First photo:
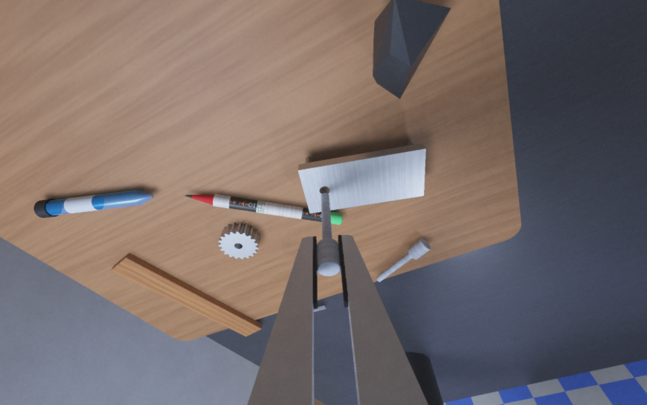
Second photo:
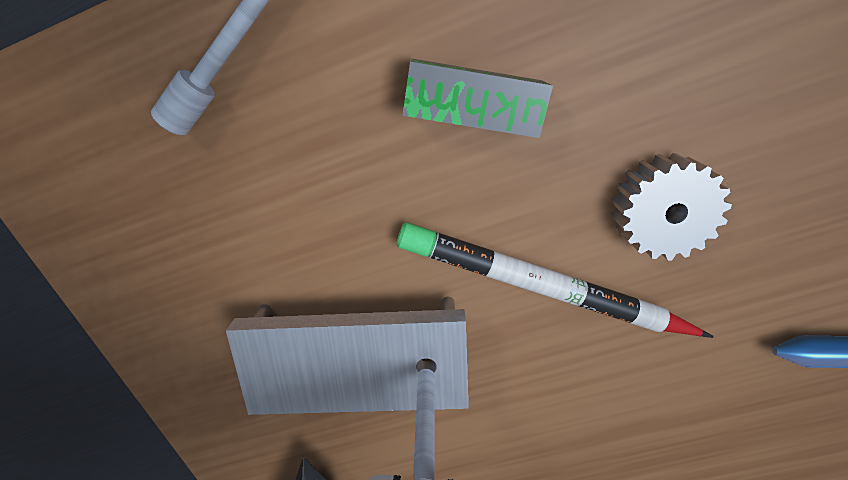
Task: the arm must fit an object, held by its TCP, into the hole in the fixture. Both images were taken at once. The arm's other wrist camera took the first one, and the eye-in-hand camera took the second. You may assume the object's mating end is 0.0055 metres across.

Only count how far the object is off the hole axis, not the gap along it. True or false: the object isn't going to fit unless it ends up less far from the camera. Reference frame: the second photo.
False
